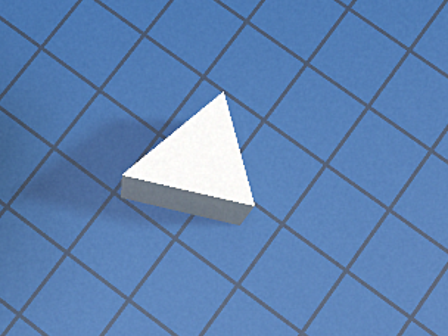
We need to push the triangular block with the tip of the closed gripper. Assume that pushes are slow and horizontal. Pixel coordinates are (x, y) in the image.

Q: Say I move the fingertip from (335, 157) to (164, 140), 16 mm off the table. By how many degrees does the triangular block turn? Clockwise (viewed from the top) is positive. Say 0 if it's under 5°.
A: -49
